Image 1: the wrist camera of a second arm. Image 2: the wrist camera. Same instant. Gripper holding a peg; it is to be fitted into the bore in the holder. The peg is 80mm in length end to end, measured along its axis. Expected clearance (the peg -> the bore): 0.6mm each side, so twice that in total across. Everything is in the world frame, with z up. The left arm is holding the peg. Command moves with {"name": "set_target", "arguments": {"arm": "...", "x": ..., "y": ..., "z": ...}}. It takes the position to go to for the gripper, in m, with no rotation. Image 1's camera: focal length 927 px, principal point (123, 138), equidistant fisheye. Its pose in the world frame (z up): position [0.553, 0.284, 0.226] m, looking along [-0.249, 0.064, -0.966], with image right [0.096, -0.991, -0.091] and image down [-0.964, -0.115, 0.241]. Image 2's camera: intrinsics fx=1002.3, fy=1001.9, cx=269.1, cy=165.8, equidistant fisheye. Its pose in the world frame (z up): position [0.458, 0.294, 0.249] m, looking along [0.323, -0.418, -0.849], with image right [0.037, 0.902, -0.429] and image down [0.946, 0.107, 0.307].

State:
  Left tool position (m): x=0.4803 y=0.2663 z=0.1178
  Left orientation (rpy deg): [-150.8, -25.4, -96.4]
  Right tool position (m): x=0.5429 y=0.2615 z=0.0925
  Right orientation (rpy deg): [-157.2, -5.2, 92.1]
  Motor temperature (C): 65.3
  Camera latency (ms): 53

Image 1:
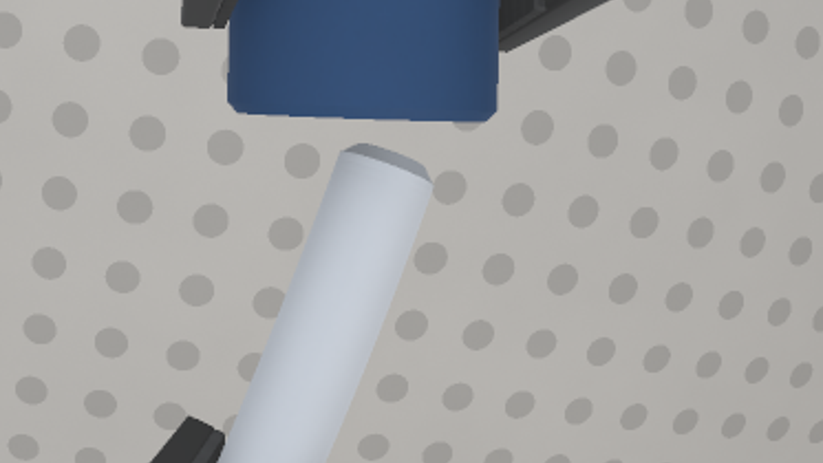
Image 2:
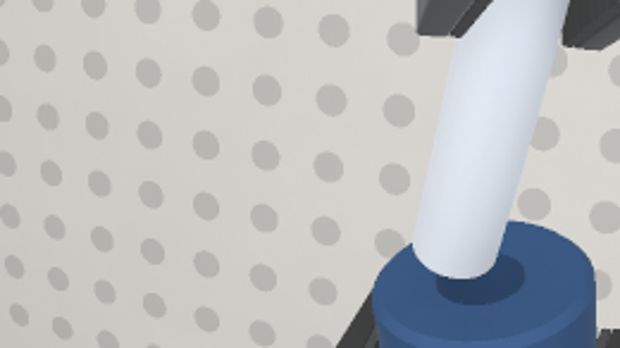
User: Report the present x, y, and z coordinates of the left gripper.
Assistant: x=0.4803 y=0.2663 z=0.1178
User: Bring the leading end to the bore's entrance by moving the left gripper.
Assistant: {"name": "set_target", "arguments": {"arm": "left", "x": 0.4847, "y": 0.2706, "z": 0.1154}}
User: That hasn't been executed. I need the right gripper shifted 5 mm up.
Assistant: {"name": "set_target", "arguments": {"arm": "right", "x": 0.5429, "y": 0.2615, "z": 0.0975}}
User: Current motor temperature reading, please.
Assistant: 65.3 C
